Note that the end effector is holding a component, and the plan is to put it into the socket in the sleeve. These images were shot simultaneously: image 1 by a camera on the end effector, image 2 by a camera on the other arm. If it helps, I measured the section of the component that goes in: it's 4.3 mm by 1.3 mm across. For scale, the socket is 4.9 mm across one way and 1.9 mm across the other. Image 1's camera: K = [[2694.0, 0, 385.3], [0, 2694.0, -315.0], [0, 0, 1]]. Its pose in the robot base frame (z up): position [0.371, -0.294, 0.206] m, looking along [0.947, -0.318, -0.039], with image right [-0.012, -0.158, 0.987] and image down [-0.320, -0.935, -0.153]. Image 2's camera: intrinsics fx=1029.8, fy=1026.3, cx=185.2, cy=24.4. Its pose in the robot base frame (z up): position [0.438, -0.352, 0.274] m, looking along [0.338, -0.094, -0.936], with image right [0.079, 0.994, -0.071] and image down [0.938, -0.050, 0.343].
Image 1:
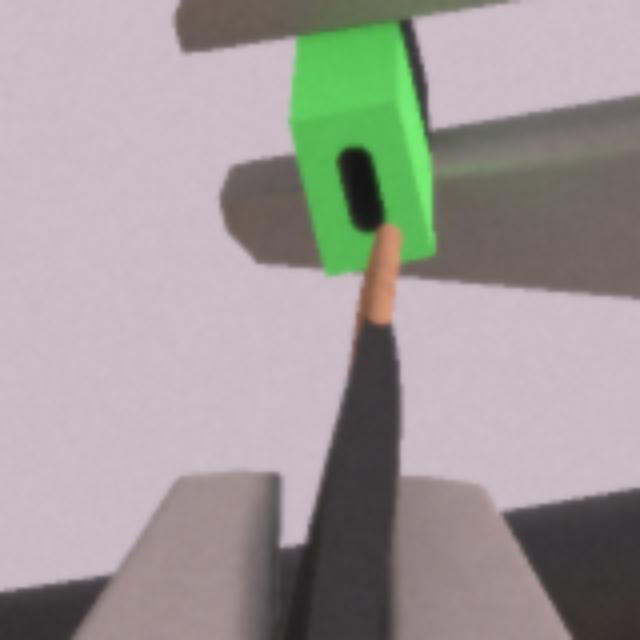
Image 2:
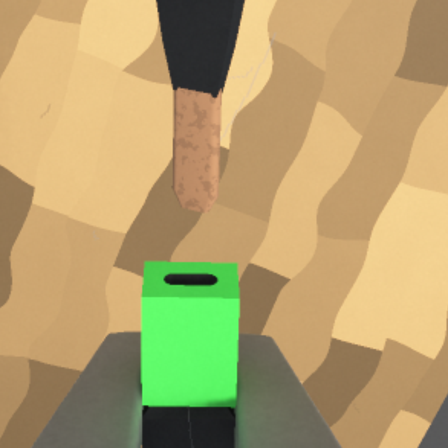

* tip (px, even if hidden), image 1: (383, 250)
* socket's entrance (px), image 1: (361, 189)
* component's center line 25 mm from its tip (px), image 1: (343, 539)
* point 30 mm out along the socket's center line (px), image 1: (353, 506)
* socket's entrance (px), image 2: (190, 279)
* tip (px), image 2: (194, 208)
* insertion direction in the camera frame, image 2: [-0.01, 0.94, 0.34]
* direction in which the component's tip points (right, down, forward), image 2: [-0.02, 0.96, 0.29]
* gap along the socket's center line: 8.0 mm
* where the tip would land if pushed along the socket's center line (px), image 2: (193, 287)
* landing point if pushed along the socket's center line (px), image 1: (383, 180)
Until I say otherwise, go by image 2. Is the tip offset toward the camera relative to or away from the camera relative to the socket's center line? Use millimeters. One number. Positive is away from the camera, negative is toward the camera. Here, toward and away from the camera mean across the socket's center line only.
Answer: -1.2
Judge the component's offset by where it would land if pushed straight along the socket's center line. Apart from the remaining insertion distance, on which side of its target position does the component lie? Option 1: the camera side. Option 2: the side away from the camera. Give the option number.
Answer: 1
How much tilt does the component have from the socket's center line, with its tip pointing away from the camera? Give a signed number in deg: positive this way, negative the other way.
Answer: -3
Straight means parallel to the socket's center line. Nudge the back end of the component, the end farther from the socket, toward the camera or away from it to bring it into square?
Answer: Toward the camera
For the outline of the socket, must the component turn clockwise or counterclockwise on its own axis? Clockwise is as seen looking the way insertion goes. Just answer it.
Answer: counterclockwise
